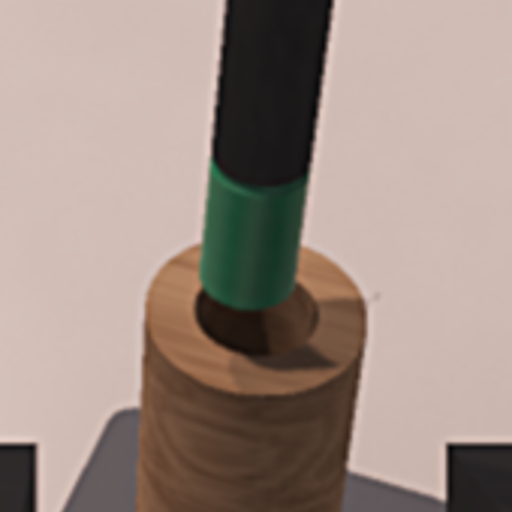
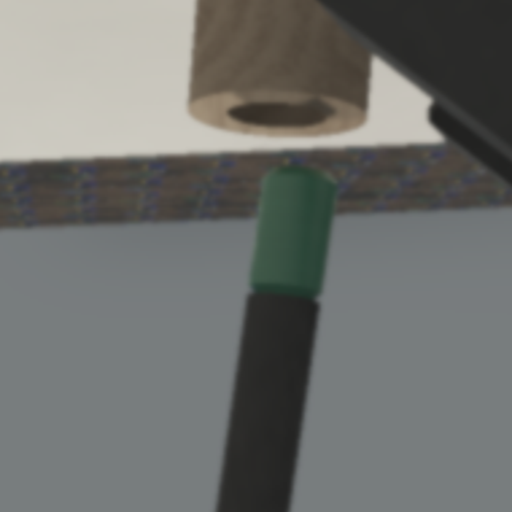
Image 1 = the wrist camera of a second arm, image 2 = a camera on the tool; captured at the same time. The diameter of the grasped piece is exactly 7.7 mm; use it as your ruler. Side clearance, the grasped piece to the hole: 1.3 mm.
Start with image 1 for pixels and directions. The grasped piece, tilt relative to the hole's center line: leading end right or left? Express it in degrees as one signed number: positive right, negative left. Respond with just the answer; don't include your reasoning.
-1
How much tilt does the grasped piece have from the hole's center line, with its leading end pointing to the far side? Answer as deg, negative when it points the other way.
-3
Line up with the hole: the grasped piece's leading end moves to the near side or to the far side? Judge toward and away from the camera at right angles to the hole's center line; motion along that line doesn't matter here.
Far side
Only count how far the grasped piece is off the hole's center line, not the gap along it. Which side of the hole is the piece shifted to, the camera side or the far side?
The camera side, 3 mm.
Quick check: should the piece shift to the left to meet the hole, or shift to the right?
It should shift to the right.
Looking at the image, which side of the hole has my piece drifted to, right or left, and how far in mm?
Left, 1 mm
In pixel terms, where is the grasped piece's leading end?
[246, 286]
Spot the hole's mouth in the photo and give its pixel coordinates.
[256, 311]
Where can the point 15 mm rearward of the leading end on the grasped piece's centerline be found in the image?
[264, 132]
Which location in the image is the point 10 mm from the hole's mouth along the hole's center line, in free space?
[264, 220]
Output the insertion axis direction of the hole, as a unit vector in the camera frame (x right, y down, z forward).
[-0.02, 0.80, 0.60]
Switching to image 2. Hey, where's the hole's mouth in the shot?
[276, 115]
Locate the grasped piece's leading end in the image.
[302, 172]
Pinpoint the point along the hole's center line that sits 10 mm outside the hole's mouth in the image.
[268, 214]
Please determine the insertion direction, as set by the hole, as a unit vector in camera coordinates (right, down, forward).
[0.08, -1.00, -0.05]
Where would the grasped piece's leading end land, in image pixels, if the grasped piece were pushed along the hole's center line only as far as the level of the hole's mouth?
[306, 118]
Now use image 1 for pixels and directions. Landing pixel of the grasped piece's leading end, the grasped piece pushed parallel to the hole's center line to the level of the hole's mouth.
[241, 335]
